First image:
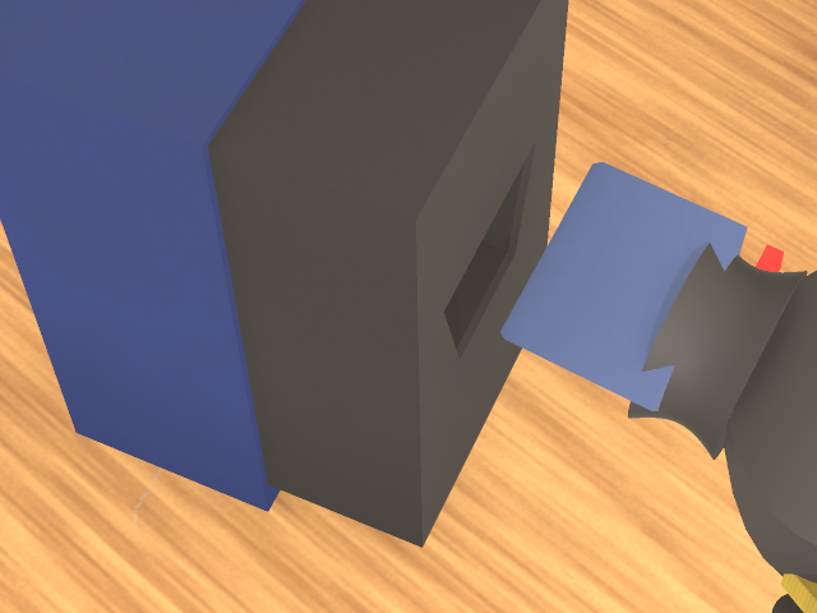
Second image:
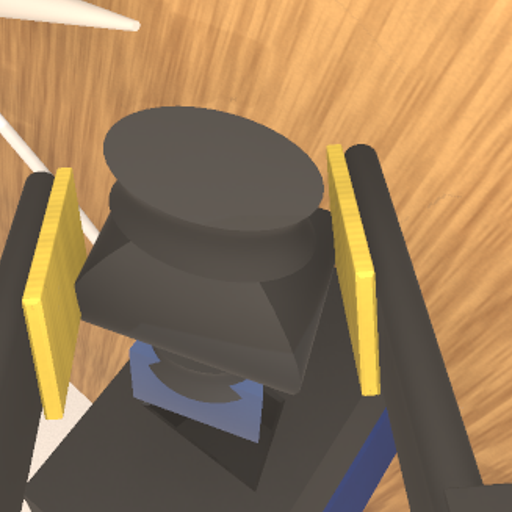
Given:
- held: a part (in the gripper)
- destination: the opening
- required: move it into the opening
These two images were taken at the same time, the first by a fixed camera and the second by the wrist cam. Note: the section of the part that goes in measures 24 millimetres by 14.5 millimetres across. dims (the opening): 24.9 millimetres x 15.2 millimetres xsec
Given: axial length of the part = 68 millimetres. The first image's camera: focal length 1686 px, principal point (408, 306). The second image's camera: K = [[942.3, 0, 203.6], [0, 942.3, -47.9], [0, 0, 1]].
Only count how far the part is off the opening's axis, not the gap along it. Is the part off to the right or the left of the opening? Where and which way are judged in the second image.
It's off to the left.

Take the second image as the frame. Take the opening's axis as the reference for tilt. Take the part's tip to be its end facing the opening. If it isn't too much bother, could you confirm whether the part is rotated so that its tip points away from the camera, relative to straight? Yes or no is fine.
Yes

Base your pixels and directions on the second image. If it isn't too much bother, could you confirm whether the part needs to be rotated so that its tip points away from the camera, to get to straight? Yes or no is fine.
No

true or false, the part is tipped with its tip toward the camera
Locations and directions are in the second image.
false

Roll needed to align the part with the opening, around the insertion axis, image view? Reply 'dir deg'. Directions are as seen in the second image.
cw 18

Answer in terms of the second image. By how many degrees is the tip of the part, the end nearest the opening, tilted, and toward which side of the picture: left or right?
5° to the left

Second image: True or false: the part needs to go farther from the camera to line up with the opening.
False

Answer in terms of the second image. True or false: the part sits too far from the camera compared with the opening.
True

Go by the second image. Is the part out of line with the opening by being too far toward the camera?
No
